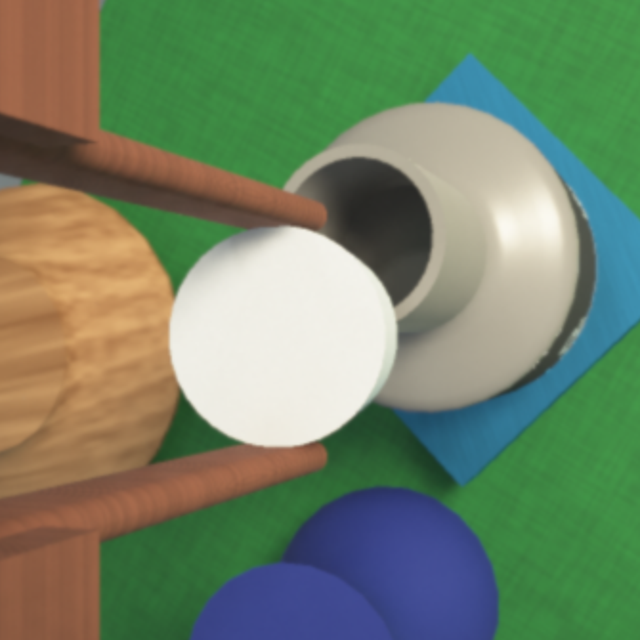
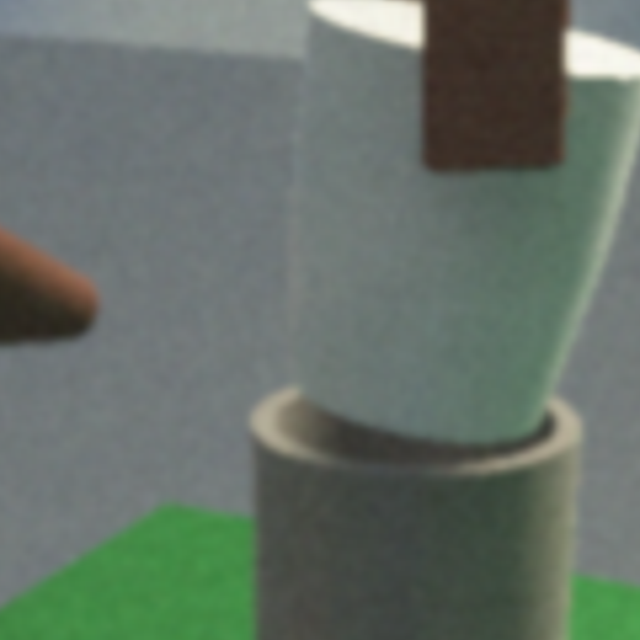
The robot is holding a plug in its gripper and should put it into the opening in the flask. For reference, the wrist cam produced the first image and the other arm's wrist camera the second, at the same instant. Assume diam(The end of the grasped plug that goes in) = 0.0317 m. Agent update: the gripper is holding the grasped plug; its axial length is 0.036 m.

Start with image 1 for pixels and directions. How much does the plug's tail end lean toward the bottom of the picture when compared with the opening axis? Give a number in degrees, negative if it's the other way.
-1

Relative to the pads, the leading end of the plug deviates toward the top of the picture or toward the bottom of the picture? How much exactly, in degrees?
0°

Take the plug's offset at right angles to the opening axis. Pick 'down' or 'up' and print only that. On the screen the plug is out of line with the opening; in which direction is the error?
down

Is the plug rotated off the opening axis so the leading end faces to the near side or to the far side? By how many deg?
9° to the far side

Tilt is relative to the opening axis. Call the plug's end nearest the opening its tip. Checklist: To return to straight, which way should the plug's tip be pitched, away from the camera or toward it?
The tip should be pitched 9° toward the camera.
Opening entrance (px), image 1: [354, 238]
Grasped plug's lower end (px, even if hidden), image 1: [328, 335]
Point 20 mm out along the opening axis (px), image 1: [315, 226]
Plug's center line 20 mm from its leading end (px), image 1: [302, 336]
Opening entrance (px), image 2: [415, 420]
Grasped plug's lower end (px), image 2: [415, 397]
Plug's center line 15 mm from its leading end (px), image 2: [443, 253]
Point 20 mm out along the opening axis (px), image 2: [420, 242]
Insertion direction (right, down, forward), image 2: [-0.01, 0.88, 0.47]
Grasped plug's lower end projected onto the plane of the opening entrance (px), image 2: [413, 477]
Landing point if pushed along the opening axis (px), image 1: [344, 335]

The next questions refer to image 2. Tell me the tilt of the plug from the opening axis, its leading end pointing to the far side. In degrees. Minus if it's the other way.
-1
